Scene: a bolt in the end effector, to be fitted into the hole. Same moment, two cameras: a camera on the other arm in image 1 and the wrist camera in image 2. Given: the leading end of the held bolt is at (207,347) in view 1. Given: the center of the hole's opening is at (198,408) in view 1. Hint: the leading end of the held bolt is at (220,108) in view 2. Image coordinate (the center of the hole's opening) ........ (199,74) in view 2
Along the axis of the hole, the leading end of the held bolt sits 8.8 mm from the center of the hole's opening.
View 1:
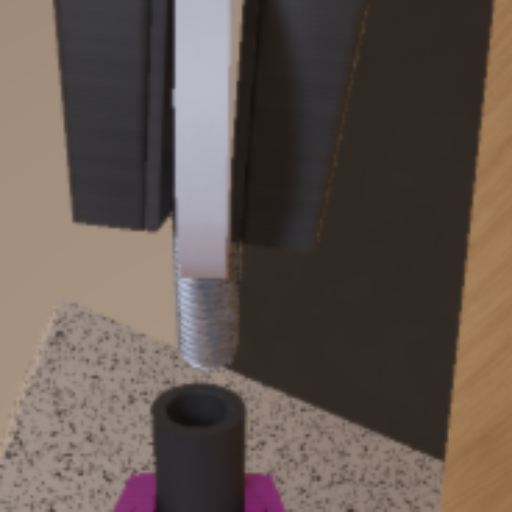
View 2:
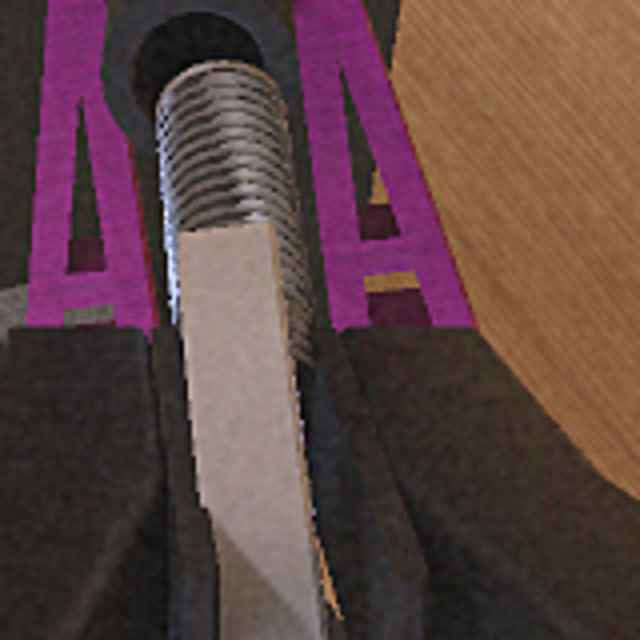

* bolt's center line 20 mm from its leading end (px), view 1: (206,230)
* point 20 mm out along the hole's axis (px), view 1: (194,272)
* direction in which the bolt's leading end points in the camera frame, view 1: [-0.04, 0.53, 0.85]
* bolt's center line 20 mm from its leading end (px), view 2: (245,336)
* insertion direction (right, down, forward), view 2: [0.06, -0.33, 0.94]
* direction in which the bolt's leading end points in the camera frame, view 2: [-0.02, -0.61, 0.79]
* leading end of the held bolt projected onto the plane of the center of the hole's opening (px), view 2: (219,59)
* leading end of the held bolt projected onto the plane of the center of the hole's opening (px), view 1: (208,404)
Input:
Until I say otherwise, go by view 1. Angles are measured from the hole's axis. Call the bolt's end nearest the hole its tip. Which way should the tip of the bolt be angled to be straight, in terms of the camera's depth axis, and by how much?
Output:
Toward the camera, 18°
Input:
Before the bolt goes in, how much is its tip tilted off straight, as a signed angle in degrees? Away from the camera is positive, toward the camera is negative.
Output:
+18°
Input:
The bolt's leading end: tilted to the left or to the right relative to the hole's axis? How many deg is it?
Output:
1° left
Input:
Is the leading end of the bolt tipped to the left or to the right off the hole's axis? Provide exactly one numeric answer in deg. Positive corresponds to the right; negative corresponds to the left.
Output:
-1
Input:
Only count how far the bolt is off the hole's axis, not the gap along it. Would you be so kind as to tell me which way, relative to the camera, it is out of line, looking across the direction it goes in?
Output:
Away from the camera
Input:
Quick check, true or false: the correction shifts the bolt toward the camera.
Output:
True
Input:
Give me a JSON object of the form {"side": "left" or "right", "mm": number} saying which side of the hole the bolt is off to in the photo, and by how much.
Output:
{"side": "right", "mm": 1}
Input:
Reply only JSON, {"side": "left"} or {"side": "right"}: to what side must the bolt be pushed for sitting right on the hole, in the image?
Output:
{"side": "left"}
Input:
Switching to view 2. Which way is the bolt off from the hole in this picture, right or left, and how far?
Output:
Right, 1 mm
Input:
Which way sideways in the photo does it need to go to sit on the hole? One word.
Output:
left
